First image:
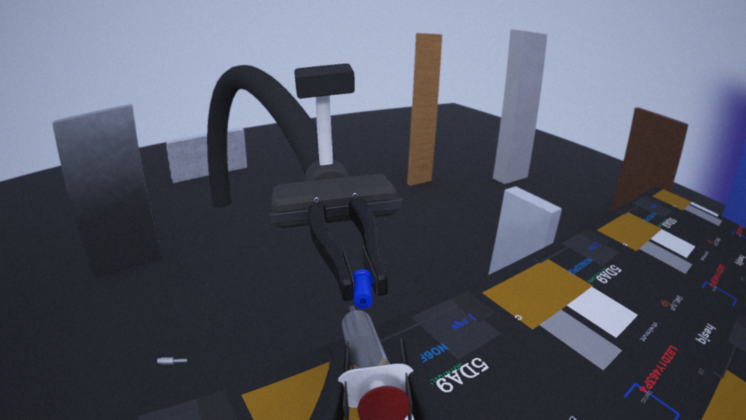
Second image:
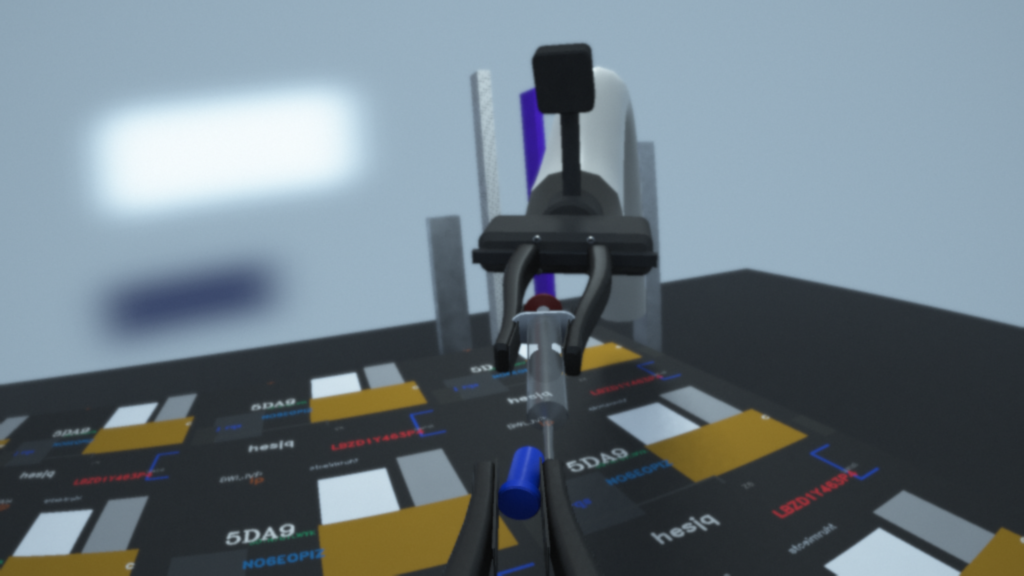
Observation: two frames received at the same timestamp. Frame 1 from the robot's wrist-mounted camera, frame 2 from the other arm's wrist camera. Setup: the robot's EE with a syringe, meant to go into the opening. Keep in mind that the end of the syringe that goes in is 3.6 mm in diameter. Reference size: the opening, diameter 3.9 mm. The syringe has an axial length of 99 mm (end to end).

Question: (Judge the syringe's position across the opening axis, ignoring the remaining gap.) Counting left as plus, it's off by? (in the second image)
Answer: -6.9 mm

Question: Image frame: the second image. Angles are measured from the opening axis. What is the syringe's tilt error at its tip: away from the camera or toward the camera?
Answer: The tip is off by 12° away from the camera.

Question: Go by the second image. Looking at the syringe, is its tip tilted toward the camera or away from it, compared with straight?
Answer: away

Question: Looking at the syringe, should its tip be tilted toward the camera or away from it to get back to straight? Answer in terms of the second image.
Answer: toward

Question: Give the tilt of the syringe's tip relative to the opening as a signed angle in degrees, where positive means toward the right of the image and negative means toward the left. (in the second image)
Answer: +10°

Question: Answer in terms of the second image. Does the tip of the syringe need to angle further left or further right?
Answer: Further left

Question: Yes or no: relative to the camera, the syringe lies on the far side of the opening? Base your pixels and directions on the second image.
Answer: Yes

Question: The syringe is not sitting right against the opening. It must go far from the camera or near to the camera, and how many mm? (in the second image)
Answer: Near to the camera, by 0.9 mm.

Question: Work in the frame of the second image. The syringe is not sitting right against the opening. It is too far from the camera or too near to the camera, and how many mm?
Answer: Too far from the camera, by 0.9 mm.
